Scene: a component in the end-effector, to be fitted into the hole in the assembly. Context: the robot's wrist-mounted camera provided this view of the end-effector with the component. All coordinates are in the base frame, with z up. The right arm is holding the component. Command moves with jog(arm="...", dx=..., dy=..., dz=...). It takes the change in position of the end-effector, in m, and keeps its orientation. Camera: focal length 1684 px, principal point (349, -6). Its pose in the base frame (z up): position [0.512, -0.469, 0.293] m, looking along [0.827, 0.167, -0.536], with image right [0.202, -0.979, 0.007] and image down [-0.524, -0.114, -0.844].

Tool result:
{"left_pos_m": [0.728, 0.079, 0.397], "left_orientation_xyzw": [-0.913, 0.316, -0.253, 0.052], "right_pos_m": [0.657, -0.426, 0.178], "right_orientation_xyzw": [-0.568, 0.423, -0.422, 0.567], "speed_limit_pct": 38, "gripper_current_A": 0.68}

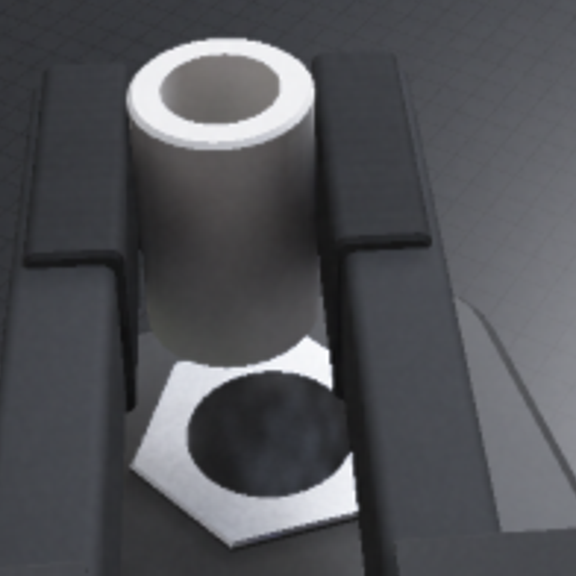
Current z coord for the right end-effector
0.178
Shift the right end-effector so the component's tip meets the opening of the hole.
jog(arm="right", dx=-0.003, dy=-0.005, dz=-0.017)
